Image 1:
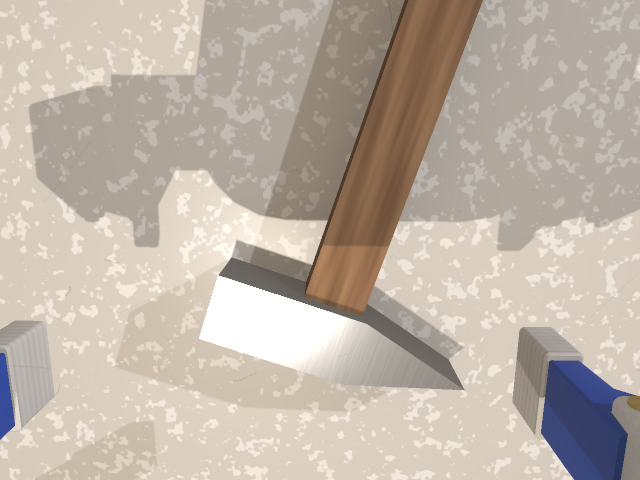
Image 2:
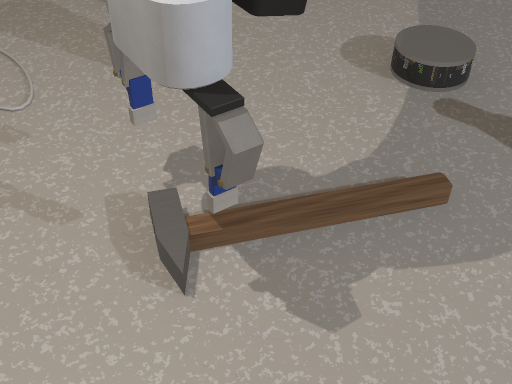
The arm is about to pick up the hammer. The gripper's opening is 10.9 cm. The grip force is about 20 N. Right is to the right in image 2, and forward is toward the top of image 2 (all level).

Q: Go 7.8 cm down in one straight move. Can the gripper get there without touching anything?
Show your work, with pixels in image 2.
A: Path of the gripper's tip: (180, 159) to (186, 235)
Height above the table: 7.1 cm to -0.7 cm
After 7.2 cm, a finger hits the table at (232, 269).
Answer: No.
